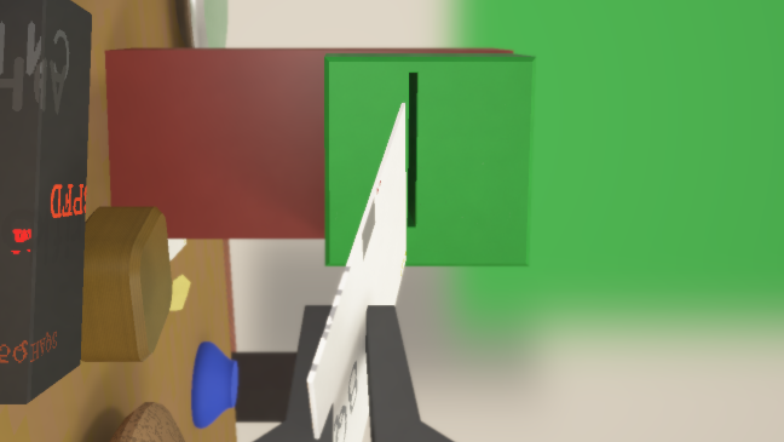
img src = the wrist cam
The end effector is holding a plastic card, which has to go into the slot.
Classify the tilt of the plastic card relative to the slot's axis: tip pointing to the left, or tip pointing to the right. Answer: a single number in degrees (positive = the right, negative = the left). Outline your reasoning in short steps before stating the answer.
Tip at (404,186)
50 mm back along its center line: (365,324)
If it were straight, that would be at (427,240)
The difference has a component of 58.5 px to the left
At about 4.71 px/mm, that's 58.5 / 4.71 = 12.4 mm
Its rear end leans asin(12.4 / 50) = 14° that way, so its tip points to the right
Answer: 14
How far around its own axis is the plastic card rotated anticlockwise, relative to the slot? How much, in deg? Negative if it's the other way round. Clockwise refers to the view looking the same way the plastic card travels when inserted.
0
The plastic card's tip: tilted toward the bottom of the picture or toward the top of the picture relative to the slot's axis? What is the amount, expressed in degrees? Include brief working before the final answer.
Tip at (404,186)
50 mm back along its center line: (365,324)
If it were straight, that would be at (427,240)
The difference has a component of 94.2 px toward the bottom of the picture
At about 4.55 px/mm, that's 94.2 / 4.55 = 20.7 mm
Its rear end leans asin(20.7 / 50) = 24° that way, so its tip points toward the top of the picture
Answer: 24° up
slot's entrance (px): (412,150)
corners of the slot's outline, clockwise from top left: (409,72), (417,72), (415,227), (407,227)
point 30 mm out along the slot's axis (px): (422,167)
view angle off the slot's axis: 12°
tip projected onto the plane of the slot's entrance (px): (389,151)
